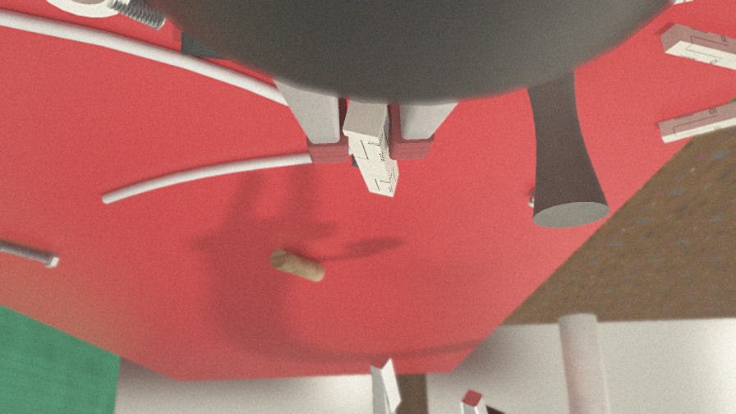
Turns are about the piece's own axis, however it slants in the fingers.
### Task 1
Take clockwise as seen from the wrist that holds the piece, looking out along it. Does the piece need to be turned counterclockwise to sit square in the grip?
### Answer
Yes

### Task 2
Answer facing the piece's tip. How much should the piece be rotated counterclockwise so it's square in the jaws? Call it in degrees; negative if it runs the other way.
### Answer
-17

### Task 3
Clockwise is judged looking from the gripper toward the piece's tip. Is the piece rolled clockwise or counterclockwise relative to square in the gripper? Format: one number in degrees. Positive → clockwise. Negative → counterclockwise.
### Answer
+17
